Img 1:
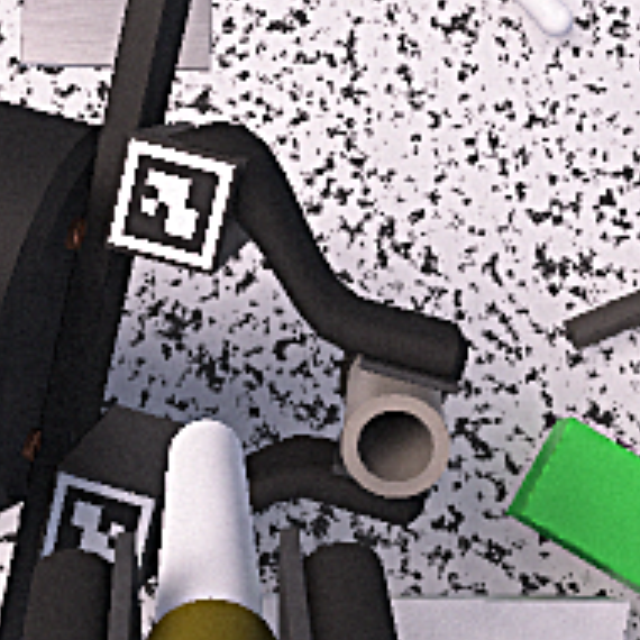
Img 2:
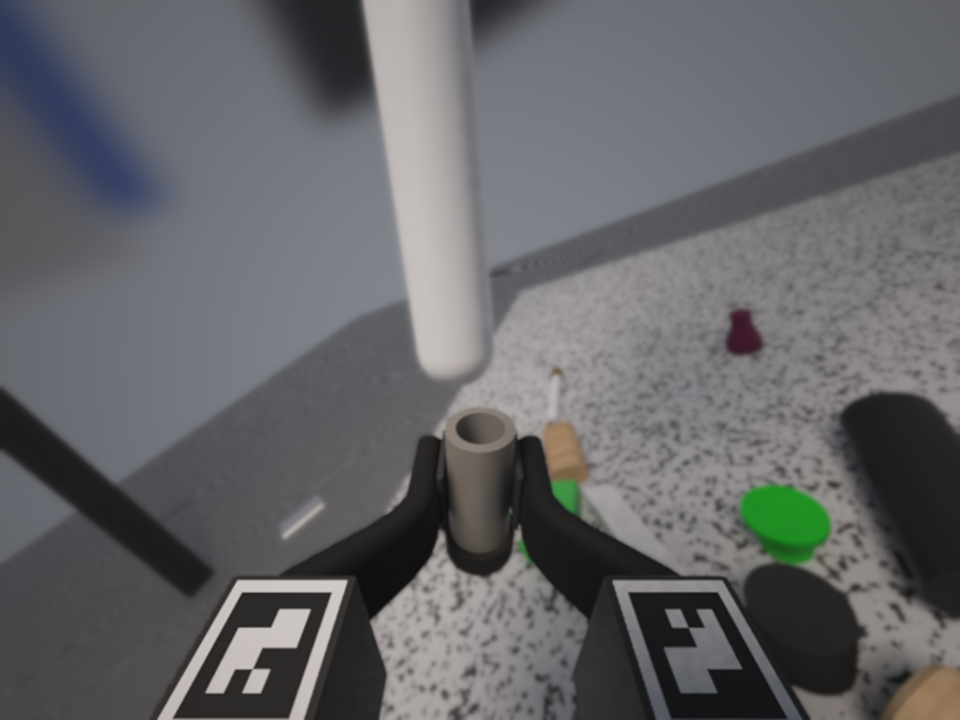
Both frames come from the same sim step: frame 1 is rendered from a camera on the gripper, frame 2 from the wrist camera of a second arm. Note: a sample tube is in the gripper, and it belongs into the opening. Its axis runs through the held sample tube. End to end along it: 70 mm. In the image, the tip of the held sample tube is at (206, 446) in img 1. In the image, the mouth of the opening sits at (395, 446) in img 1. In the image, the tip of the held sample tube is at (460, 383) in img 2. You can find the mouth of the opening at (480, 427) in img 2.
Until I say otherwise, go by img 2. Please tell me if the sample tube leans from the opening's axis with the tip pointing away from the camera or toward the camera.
Toward
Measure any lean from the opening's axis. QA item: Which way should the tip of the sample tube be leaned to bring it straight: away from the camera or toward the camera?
The tip should be leaned 8° away from the camera.
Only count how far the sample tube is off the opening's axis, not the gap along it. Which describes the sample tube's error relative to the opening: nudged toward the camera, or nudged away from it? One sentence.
It's nudged toward the camera.
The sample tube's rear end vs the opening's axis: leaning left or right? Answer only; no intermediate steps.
Left
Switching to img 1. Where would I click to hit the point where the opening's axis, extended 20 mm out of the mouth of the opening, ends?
(397, 499)
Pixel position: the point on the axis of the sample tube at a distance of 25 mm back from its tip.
(207, 516)
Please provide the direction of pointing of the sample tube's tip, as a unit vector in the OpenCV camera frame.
[-0.03, -0.16, 0.99]
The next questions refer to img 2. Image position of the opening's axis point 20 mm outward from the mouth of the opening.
(480, 344)
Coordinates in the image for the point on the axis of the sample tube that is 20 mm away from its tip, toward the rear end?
(439, 199)
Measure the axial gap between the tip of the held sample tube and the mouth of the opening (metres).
0.026 m
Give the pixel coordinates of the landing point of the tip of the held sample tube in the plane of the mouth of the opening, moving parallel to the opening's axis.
(464, 529)
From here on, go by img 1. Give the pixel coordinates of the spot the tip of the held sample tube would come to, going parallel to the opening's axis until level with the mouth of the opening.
(233, 385)
